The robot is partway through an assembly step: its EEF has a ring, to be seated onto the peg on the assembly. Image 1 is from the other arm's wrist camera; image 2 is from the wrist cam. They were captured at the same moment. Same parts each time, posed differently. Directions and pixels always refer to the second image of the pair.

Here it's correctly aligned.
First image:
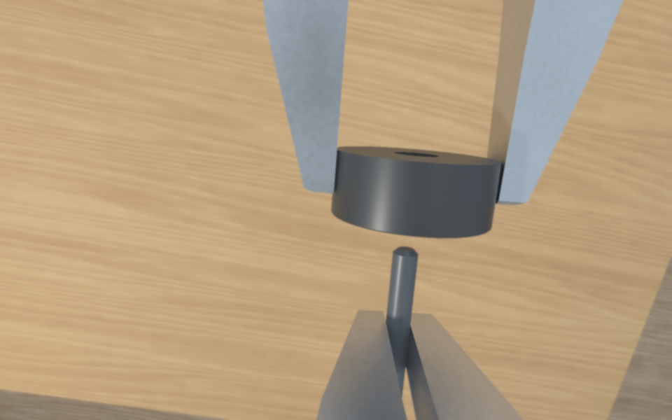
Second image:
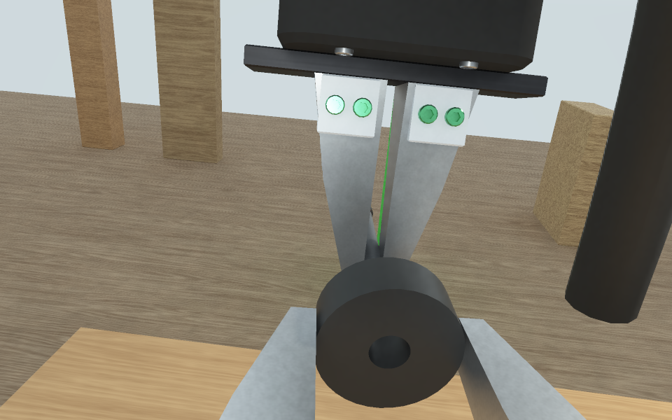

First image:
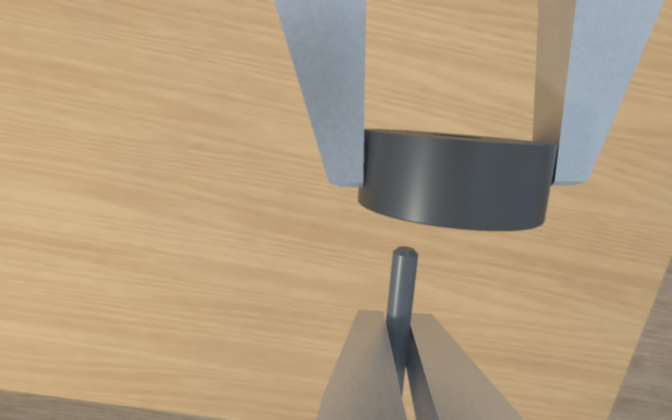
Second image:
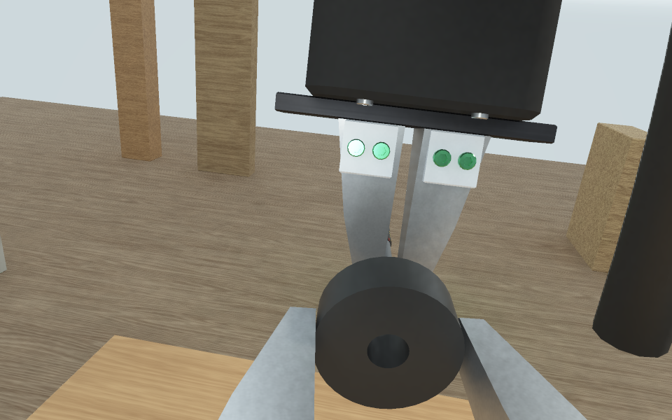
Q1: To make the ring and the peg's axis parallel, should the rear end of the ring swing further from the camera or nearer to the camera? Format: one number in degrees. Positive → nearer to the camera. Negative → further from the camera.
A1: 0
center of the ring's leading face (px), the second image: [385, 315]
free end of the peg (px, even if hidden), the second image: [391, 328]
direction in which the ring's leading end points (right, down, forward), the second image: [0.05, -0.38, 0.92]
